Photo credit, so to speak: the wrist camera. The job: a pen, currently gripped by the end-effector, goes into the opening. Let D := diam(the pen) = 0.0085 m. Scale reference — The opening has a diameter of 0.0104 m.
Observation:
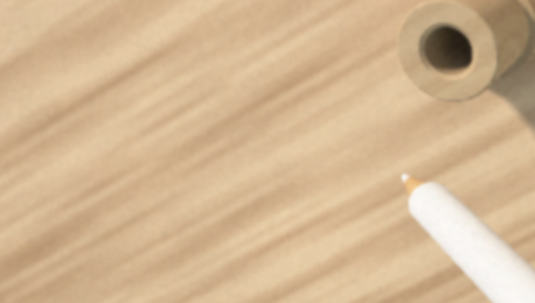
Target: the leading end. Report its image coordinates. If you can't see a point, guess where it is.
(404, 176)

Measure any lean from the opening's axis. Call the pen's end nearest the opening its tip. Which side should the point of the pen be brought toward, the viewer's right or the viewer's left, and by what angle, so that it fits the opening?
The viewer's right, 35°

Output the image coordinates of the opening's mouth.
(447, 52)

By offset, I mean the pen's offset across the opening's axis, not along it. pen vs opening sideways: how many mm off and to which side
9.5 mm, left

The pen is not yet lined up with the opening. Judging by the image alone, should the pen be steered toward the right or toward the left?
Toward the right

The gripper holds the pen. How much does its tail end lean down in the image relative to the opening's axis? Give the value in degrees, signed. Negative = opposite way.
1

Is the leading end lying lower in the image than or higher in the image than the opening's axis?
Lower

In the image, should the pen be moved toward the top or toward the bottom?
Top

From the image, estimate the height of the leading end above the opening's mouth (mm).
10.4 mm

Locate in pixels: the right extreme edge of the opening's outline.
(471, 52)

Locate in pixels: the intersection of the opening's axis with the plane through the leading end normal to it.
(432, 62)

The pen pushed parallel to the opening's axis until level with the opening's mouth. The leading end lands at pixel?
(419, 160)

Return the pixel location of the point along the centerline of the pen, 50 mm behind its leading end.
(489, 261)
